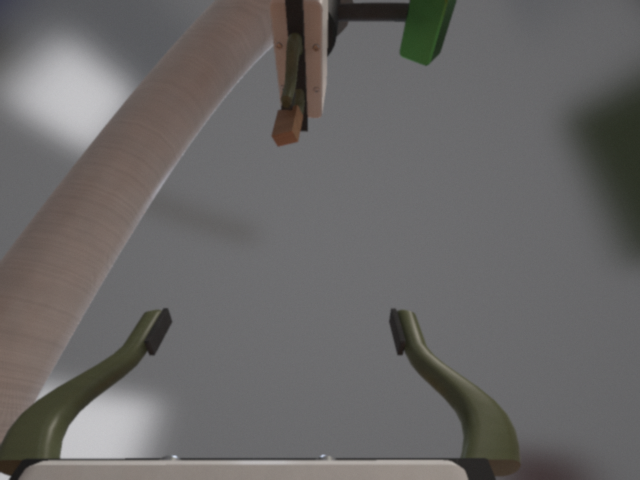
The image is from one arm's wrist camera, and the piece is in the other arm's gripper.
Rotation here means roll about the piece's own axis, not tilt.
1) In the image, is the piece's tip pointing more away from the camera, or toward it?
toward
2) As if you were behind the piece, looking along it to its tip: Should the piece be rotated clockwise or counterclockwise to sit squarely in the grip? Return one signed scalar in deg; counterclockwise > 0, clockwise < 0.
+21
